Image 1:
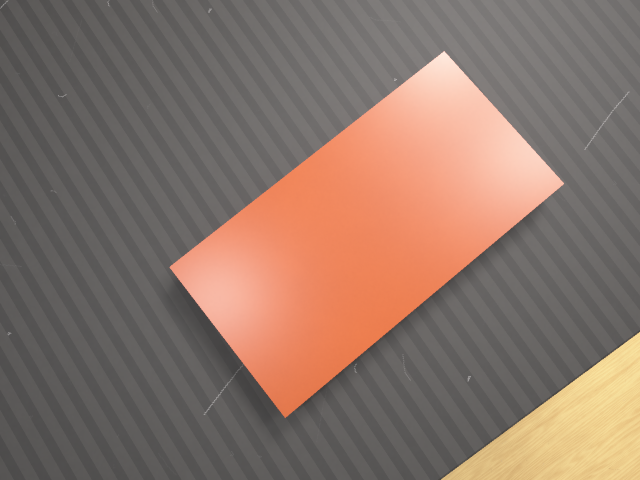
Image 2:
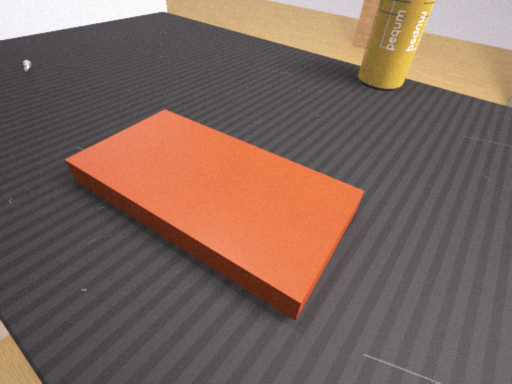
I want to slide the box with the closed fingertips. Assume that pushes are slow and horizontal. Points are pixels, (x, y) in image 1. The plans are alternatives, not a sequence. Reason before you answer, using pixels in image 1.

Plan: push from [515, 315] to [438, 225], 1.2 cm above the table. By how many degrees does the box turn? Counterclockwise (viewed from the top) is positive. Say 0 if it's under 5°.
Center of mass: [367, 227]
Looking along the push, its line passes 3.5 cm right of the center of mass.
Pushing on the right turns it counterclockwise.
Answer: 12

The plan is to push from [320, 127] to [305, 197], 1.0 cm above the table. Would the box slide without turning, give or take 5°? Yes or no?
Center of mass: [367, 227]
Looking along the push, its line passes 4.1 cm right of the center of mass.
Pushing on the right turns it counterclockwise.
Answer: No

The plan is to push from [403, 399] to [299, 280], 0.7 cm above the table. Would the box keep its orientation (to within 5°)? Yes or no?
Center of mass: [367, 227]
Looking along the push, its line passes 5.3 cm left of the center of mass.
Pushing on the left turns it clockwise.
Answer: No

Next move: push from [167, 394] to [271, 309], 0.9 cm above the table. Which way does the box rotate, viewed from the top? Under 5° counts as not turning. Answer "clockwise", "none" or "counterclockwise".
Center of mass: [367, 227]
Looking along the push, its line passes 0.2 cm right of the center of mass.
That leaves almost no lever to turn it.
Answer: none

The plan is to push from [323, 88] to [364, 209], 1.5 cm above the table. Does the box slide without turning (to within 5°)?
Center of mass: [367, 227]
Looking along the push, its line passes 0.1 cm left of the center of mass.
That leaves almost no lever to turn it.
Answer: Yes.

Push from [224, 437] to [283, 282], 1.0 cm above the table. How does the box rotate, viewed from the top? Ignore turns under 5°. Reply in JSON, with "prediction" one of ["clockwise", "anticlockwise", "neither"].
Center of mass: [367, 227]
Looking along the push, its line passes 3.7 cm left of the center of mass.
Pushing on the left turns it clockwise.
Answer: {"prediction": "clockwise"}
